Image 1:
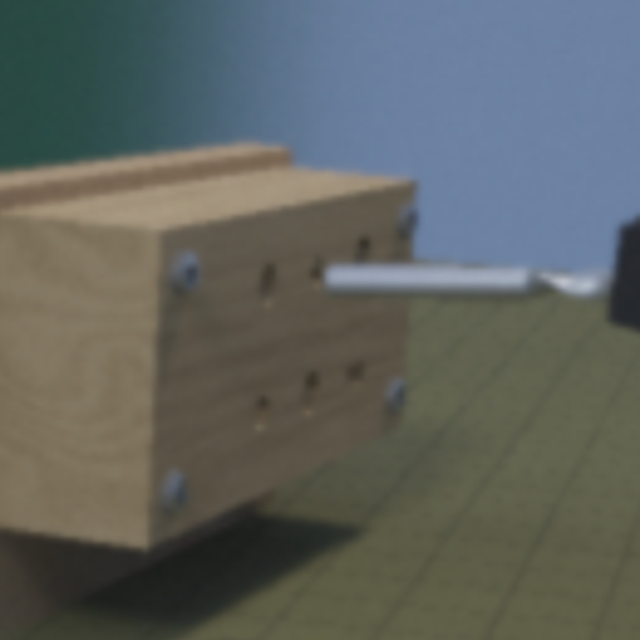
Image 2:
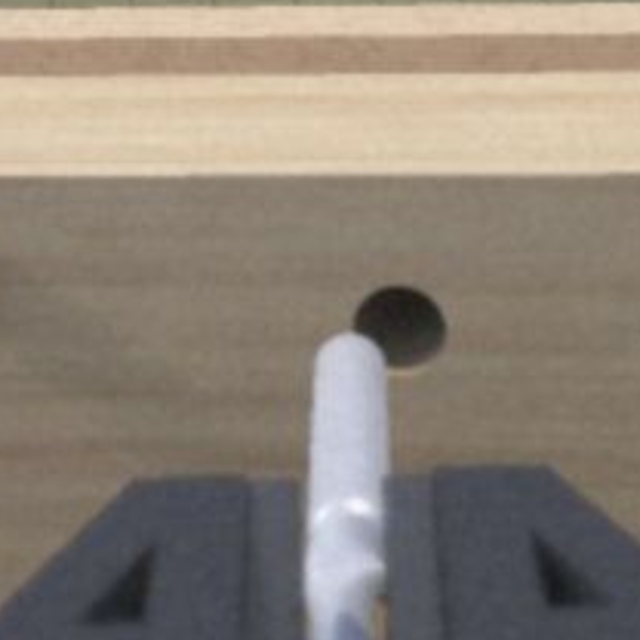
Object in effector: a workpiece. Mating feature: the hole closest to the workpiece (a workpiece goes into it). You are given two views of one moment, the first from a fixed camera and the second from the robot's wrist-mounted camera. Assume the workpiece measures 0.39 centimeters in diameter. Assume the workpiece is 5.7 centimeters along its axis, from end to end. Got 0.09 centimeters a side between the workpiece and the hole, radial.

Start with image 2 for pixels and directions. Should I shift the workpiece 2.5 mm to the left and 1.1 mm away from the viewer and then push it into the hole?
Not yet. That move goes the wrong way. Swing the workpiece's back end 3° to the left and 6° away from the viewer, pivoting on its leading end. Shift the workpiece 2.5 mm to the right and 1.1 mm away from the viewer. Then guide it straight in.
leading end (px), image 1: x=328, y=282
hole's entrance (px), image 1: x=268, y=284
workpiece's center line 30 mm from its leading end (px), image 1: x=568, y=284
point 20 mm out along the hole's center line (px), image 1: x=419, y=301
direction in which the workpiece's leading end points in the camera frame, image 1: [-0.97, -0.03, 0.25]
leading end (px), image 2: x=350, y=366
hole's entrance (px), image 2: x=398, y=330
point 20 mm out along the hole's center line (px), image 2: x=379, y=481
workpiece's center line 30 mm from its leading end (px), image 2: x=349, y=585
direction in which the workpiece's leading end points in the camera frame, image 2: [0.01, -0.07, 1.00]
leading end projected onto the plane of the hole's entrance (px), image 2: x=360, y=306
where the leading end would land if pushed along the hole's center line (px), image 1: x=262, y=274
